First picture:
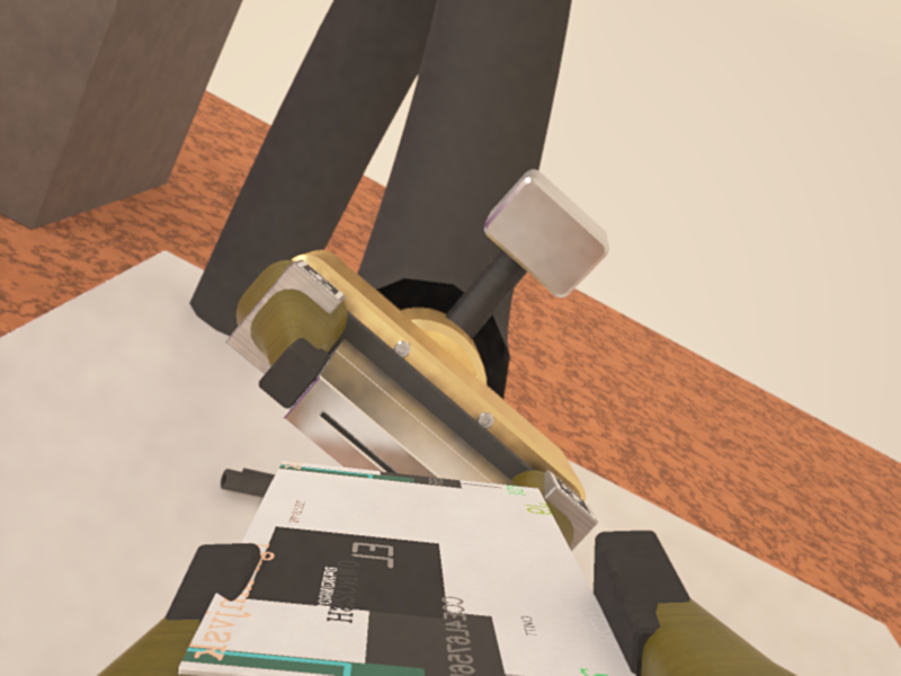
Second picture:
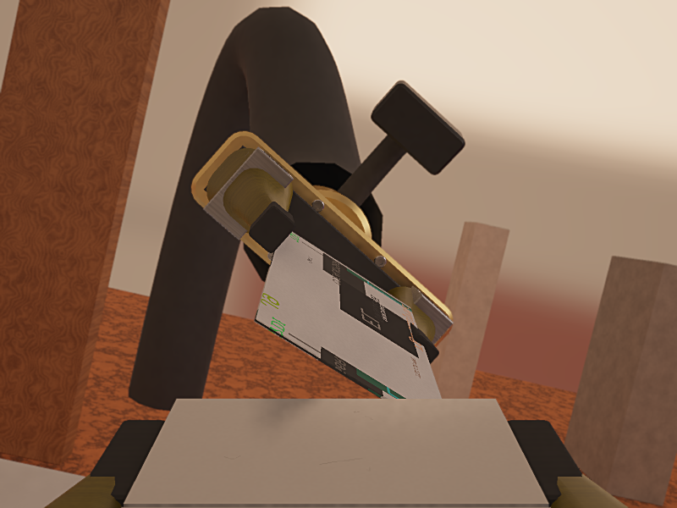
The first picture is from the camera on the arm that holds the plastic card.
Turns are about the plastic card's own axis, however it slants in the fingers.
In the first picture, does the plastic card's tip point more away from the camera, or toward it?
Away

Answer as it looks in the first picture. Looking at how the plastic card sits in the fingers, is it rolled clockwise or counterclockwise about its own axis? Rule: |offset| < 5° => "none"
Clockwise
